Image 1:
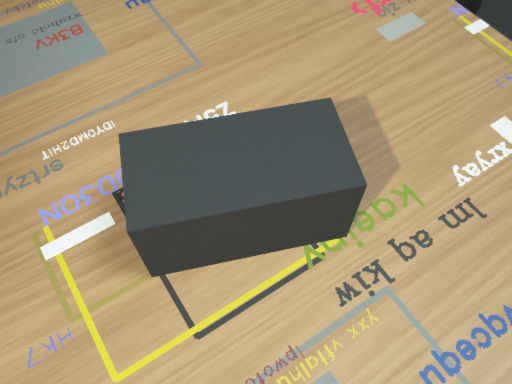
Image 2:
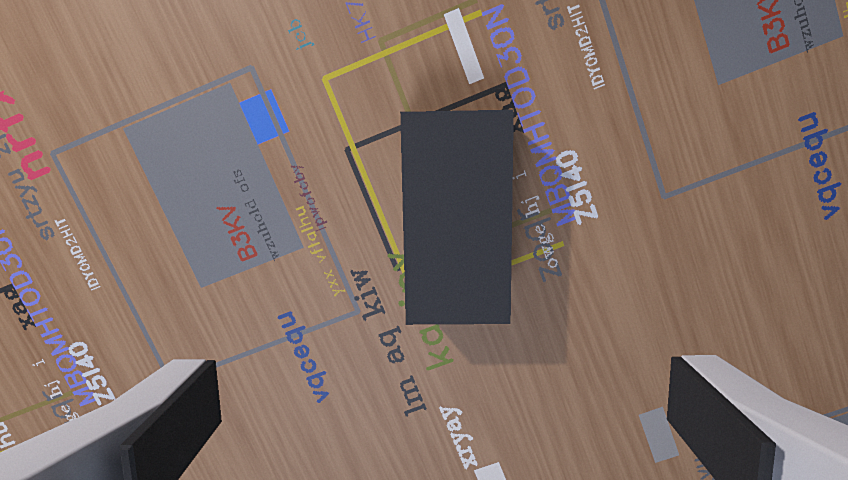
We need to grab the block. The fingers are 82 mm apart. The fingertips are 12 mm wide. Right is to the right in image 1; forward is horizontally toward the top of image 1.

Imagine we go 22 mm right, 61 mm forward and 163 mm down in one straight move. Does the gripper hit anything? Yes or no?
Yes
